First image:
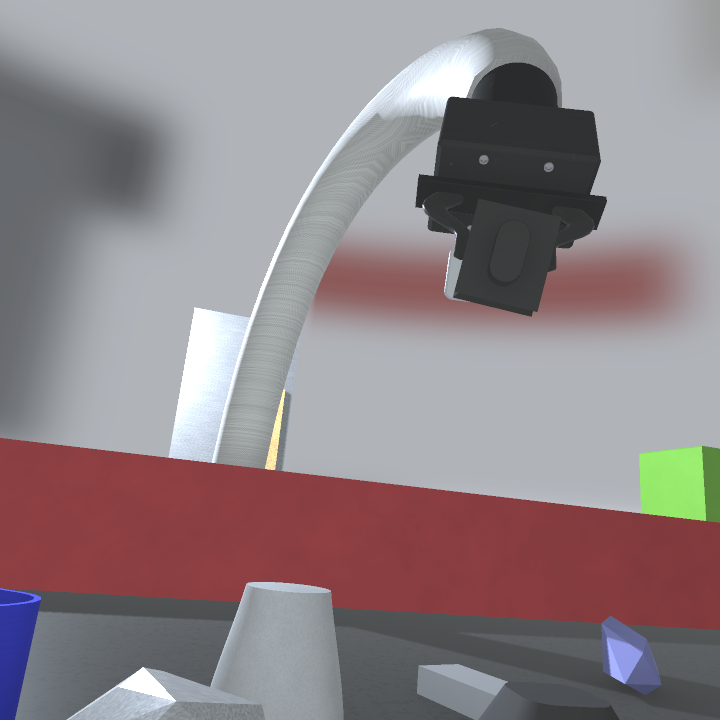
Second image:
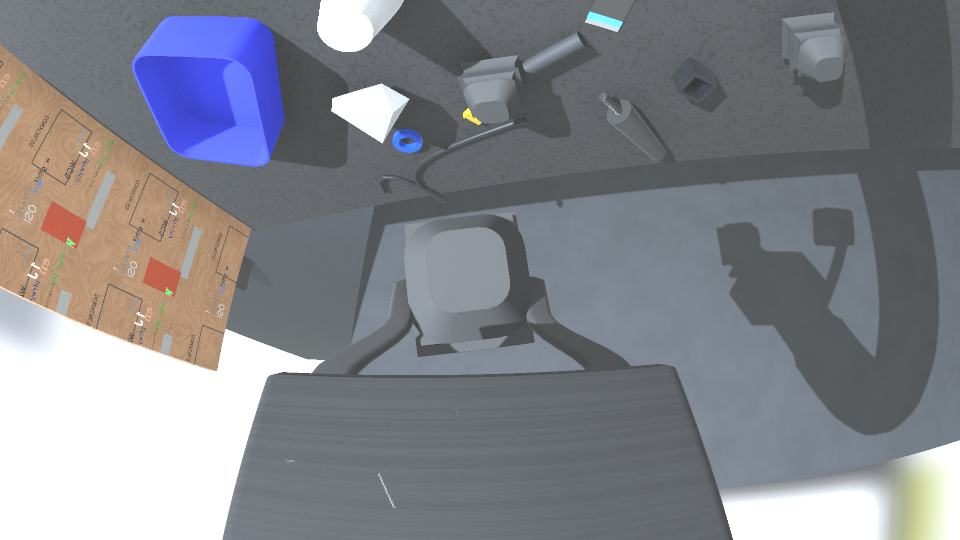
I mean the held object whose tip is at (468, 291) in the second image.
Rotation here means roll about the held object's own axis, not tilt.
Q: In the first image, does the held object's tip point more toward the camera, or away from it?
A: Toward
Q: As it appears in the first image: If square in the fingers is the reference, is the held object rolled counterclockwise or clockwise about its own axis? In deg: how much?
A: 5.8 degrees clockwise
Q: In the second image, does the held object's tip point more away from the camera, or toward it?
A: Away
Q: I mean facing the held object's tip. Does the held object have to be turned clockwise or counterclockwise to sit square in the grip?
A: Counterclockwise
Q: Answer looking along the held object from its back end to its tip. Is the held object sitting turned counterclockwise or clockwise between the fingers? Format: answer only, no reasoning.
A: Counterclockwise
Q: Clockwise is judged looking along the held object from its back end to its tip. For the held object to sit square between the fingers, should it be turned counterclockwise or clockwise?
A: Clockwise
